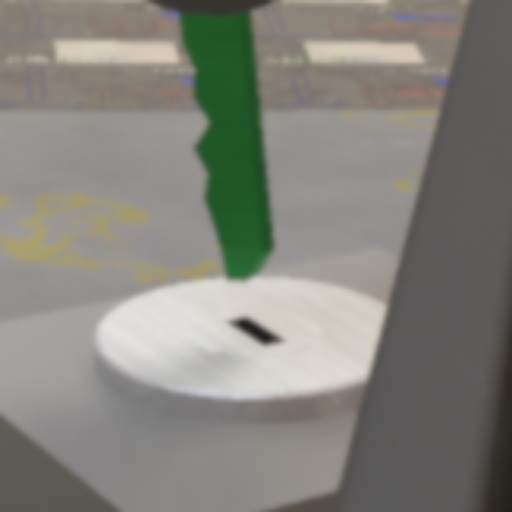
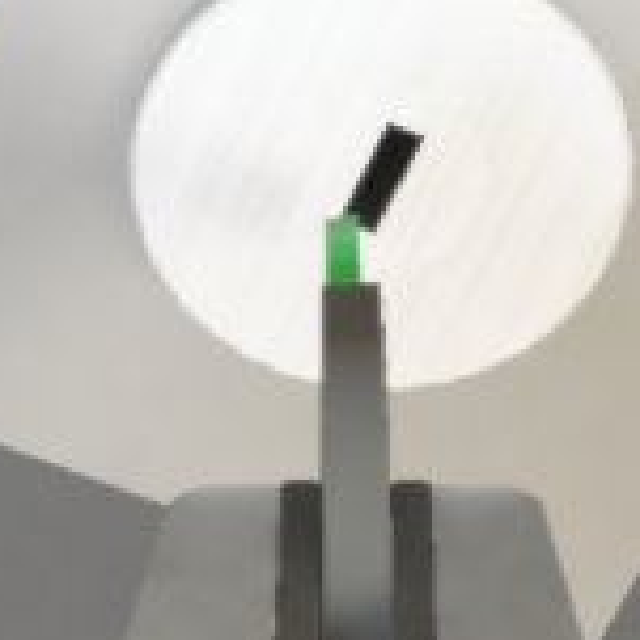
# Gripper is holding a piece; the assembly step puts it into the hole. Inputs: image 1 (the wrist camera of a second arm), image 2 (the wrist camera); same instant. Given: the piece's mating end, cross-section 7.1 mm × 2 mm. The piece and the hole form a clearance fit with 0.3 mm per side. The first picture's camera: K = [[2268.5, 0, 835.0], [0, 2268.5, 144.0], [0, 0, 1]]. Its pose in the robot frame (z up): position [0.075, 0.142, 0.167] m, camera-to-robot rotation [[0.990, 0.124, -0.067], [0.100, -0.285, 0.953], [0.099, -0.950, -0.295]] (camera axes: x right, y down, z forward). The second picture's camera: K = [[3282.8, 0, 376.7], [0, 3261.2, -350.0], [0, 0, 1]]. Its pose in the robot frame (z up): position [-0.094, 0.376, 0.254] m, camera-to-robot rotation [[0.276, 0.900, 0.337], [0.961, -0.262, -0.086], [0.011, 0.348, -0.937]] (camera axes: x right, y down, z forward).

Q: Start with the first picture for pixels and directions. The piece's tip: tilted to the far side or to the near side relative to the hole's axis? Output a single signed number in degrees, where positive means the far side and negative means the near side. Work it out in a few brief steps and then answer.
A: If it were straight, the piece would be seen about 69° from end-on
It's seen about 75° from end-on
Its rear end leans 75 - 69 = 6° to the far side, so its tip points to the near side
=> -6
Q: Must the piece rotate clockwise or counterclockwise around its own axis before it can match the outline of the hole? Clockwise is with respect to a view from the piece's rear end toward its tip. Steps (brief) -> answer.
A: Across its tip, its midline runs from (232, 277) to (250, 279)
Matched to the hole, that would run from (236, 276) to (247, 280)
So it's rolled about 24° counterclockwise
=> clockwise
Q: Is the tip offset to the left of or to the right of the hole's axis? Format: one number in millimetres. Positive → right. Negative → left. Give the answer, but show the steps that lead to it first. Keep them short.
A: Tip at (241, 278), hole at (255, 331)
Gap along the axis ≈ 6.6 mm
Pushed straight in, it lands at (240, 339)
Its miss has a component of 15.0 px left
Scale that way ≈ 10.24 px/mm
Offset = 15.0 / 10.24 = 1.5 mm
=> -1.5
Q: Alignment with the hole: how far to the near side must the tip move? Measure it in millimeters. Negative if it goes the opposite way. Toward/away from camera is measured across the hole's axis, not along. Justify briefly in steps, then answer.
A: The first picture: tip at (241, 278), hole at (255, 331)
The second picture: tip at (340, 232), hole at (381, 178)
Let g be the gap along the axis, d the offset away from the first picture's camera, and s the offset to the right in the first picture
s ≈ -1.5 mm
In the first picture it looks 5.3 mm out along the axis: 0.92 g + 0.39 d = 5.3
In the second picture it looks -2.5 mm across the axis (right is positive): 0.83 d + 0.56 s = -2.5
Solving: g = 6.6 mm, d = -2.0 mm
=> -2.0
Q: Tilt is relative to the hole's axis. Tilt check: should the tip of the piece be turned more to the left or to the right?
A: left
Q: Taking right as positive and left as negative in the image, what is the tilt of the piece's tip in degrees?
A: 7°
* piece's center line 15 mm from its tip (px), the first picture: (226, 131)
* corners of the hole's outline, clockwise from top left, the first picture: (224, 321), (247, 316), (287, 341), (264, 347)
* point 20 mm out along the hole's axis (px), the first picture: (260, 144)
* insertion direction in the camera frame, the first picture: [-0.10, 0.95, 0.30]
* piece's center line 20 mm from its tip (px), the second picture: (346, 370)
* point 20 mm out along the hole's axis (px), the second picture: (385, 355)
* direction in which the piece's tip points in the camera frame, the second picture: [-0.03, -0.20, 0.98]
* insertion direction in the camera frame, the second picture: [-0.01, -0.35, 0.94]
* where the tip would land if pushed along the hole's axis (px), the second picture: (340, 178)
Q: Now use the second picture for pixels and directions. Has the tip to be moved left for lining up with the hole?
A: no
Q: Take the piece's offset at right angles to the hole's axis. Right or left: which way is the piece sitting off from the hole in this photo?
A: left
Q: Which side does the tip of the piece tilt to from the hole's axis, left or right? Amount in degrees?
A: left, 1°
